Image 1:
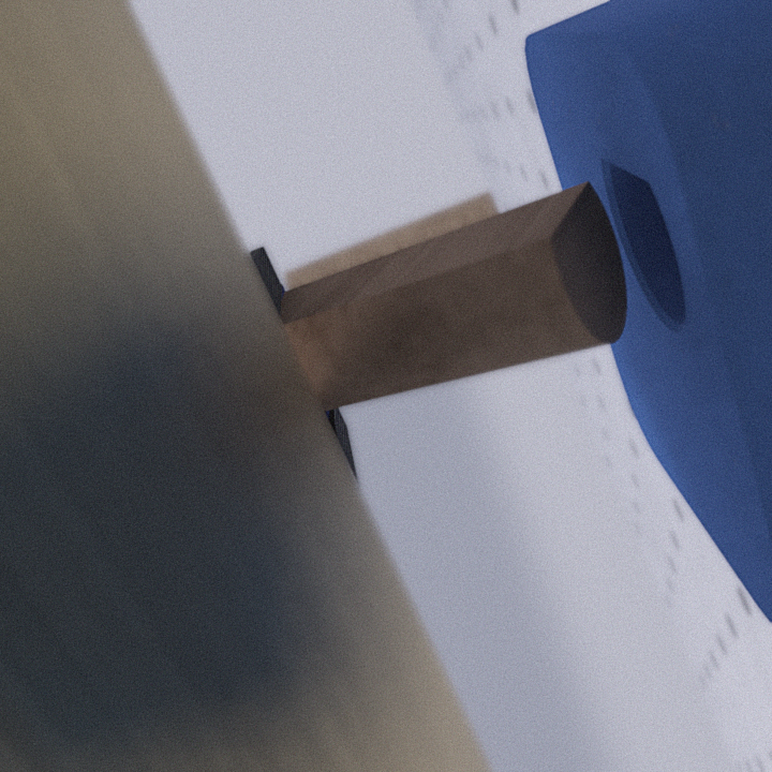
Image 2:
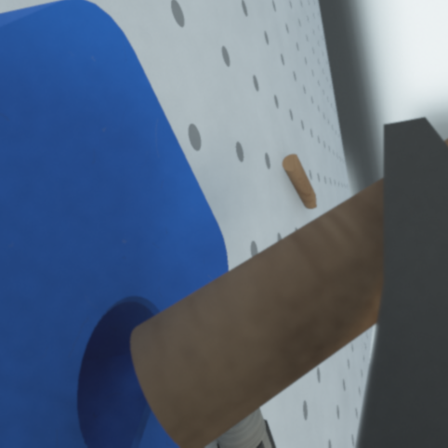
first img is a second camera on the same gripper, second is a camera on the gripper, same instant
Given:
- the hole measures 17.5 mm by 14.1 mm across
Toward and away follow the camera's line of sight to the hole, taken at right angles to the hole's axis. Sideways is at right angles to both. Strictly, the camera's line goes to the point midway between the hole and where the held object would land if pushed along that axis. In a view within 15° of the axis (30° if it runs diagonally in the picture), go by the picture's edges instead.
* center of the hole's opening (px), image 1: (640, 233)
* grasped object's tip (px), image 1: (590, 254)
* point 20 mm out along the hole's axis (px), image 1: (426, 314)
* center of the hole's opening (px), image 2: (133, 375)
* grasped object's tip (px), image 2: (168, 386)
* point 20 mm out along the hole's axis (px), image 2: (292, 352)
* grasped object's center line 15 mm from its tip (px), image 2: (279, 312)
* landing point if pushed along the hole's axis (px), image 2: (129, 391)
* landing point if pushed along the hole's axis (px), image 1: (645, 233)
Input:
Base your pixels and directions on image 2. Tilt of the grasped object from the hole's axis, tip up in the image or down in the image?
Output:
down
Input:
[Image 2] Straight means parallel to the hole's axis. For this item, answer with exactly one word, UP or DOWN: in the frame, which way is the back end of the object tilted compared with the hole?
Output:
UP
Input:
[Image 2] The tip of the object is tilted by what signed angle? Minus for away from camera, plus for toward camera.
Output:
+12°
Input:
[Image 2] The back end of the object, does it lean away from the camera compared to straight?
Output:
Yes
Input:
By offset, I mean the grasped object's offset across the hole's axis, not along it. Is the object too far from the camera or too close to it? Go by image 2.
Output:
Too close to the camera, by 0.6 mm.
